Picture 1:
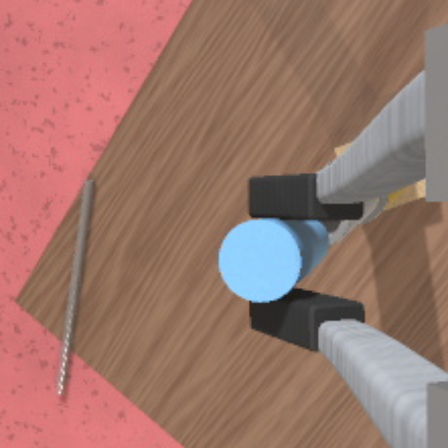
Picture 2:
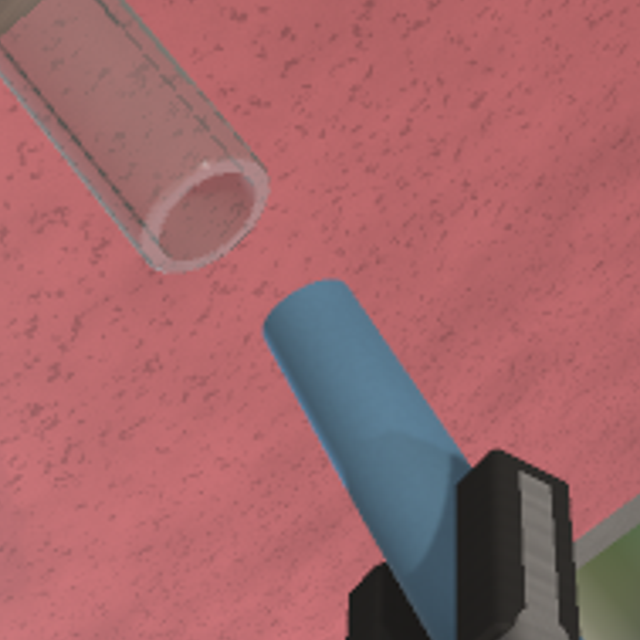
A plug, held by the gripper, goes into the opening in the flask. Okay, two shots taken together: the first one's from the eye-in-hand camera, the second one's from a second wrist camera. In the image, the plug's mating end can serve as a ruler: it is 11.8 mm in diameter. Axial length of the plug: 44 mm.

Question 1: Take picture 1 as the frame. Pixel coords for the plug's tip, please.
[304, 241]

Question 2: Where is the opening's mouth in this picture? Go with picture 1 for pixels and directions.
[313, 214]

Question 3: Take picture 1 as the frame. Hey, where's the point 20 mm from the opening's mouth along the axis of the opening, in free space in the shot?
[292, 227]

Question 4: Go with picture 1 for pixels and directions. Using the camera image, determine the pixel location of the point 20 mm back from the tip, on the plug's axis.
[287, 248]

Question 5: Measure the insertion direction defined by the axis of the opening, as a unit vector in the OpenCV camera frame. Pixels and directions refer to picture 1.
[0.41, -0.15, 0.90]

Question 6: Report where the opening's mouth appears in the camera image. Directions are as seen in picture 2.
[208, 217]

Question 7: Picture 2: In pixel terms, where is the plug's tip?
[306, 312]

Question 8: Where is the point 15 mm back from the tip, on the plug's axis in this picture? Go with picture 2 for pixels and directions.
[378, 430]

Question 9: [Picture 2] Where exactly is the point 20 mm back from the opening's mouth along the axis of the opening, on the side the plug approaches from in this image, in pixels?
[316, 350]

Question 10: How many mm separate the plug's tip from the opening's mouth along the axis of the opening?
18 mm

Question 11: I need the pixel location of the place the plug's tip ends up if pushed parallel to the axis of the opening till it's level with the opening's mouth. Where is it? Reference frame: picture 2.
[208, 194]

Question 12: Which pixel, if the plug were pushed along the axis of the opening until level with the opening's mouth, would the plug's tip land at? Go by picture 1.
[321, 228]

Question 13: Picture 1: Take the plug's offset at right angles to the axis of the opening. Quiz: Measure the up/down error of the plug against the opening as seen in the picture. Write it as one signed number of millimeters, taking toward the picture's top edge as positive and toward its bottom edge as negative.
-3 mm

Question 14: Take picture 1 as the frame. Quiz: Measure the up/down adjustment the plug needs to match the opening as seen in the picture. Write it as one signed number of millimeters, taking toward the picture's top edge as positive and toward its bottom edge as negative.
+3 mm

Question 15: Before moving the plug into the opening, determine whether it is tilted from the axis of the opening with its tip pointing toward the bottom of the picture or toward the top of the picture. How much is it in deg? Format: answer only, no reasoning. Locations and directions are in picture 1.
6° down

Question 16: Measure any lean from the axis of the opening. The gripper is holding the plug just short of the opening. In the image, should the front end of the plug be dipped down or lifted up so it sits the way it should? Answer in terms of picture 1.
up

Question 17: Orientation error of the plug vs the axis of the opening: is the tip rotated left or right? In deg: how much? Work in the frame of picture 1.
4° left

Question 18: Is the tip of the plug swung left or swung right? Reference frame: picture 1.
It's swung left.
